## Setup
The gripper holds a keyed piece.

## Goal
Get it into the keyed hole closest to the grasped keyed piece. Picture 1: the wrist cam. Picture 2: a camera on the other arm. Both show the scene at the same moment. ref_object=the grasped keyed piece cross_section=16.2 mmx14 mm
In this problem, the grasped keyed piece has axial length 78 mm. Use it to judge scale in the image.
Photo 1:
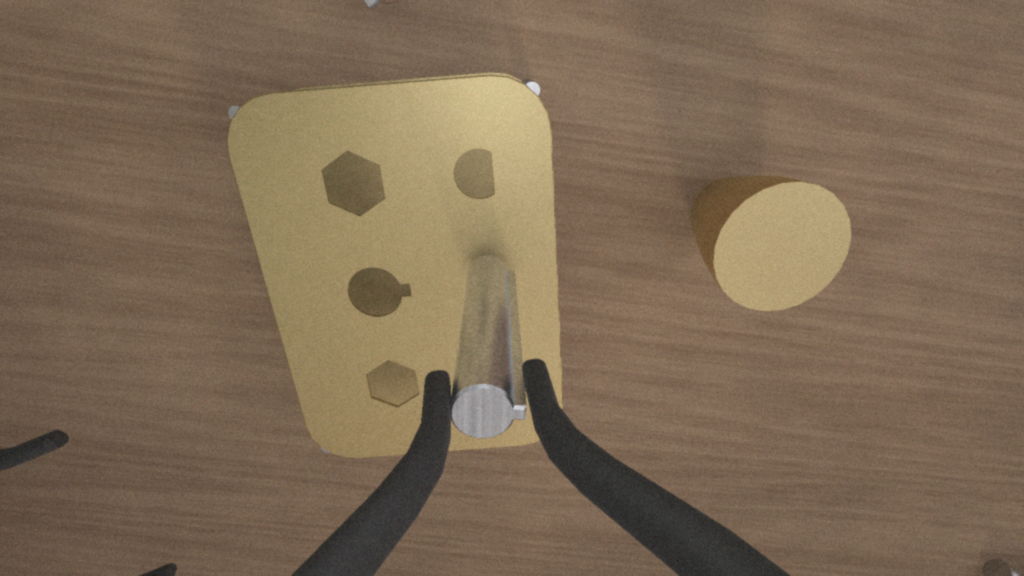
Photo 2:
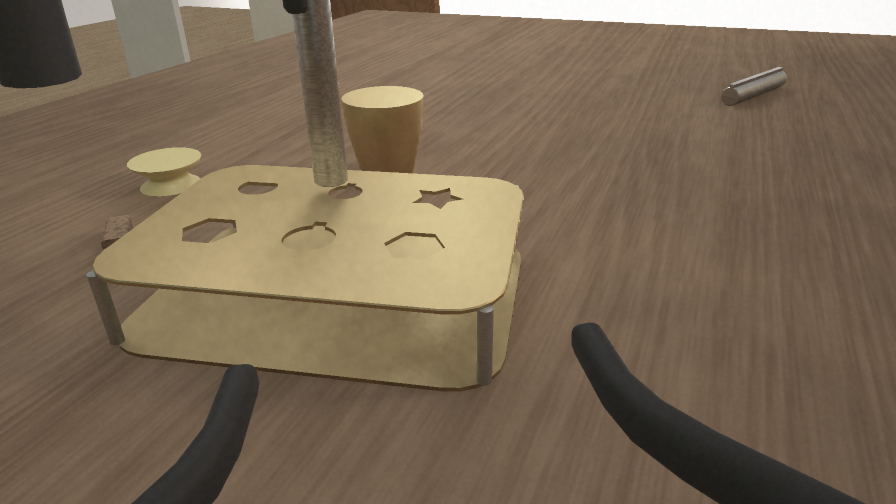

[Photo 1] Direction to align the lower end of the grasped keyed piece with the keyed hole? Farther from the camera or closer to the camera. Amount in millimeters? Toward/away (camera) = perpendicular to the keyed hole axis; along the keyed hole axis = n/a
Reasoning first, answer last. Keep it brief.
Photo 1: tip at x=488, y=273, keyed hole at x=489, y=283
Photo 2: tip at x=331, y=181, keyed hole at x=345, y=192
Let g be the gap along the axis, d the offset away from photo 1's camera, and s the offset to the right in photo 1
s ≈ -0.8 mm
In photo 1 it looks -3.4 mm out along the axis: 0.39 g + 0.92 d = -3.4
In photo 2 it looks 5.0 mm out along the axis: 0.92 g - 0.18 d + 0.35 s = 5.0
Solving: g = 4.6 mm, d = -5.7 mm
=> 5.7 mm farther

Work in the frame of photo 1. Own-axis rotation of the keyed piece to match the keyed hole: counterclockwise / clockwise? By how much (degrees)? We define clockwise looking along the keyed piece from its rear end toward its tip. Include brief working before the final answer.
Across its tip, its midline runs from x=466, y=273 to x=509, y=274
Matched to the keyed hole, that would run from x=466, y=275 to x=509, y=272
So it's rolled about 7° clockwise
=> 7° counterclockwise

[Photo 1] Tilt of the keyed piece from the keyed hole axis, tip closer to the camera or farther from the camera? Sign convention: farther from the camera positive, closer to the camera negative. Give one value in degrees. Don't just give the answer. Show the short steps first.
If it were straight, the keyed piece would be seen about 22° from end-on
It's seen about 22° from end-on
Its rear end leans 22 - 22 = 0°
=> 0
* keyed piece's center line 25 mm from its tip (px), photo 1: x=486, y=304
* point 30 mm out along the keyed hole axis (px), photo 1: x=488, y=322
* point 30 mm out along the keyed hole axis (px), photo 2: x=338, y=122
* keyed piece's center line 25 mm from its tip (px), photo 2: x=324, y=122
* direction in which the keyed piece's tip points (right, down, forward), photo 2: [0.02, 0.87, 0.49]
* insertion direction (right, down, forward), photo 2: [0.02, 0.87, 0.49]
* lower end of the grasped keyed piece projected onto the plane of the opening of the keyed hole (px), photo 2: x=332, y=191
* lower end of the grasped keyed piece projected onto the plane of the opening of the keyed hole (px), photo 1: x=488, y=268
